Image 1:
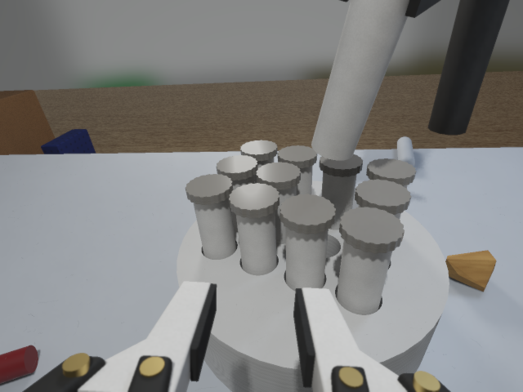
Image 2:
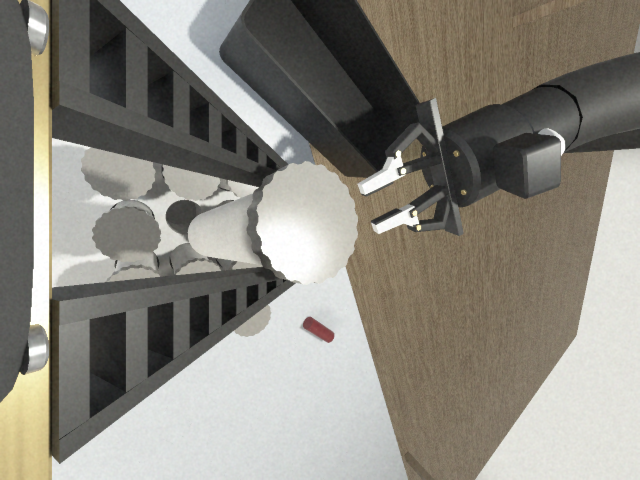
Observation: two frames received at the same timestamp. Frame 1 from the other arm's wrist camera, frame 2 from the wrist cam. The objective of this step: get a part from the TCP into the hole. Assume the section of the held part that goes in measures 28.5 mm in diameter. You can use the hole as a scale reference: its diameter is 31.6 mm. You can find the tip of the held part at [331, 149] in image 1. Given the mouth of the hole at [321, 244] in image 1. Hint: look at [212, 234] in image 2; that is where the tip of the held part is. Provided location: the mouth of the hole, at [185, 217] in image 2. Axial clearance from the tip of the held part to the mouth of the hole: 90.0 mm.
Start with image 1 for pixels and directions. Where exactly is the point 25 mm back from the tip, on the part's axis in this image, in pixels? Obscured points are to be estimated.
[343, 115]

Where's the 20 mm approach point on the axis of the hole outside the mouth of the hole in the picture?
[323, 226]

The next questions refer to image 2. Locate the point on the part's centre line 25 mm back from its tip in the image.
[223, 233]

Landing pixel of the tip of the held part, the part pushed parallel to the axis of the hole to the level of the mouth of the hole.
[191, 213]

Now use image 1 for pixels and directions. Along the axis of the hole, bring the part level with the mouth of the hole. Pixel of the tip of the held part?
[323, 249]

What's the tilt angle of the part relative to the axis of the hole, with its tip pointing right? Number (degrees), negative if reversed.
-12

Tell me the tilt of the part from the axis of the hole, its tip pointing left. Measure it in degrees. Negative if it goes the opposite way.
+12

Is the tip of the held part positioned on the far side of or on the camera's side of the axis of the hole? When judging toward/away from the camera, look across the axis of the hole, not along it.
camera's side

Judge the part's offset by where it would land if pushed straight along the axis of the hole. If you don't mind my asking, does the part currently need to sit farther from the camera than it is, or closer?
farther

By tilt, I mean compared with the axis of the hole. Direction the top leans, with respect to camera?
Toward the camera.

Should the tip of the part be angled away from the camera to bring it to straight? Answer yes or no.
no
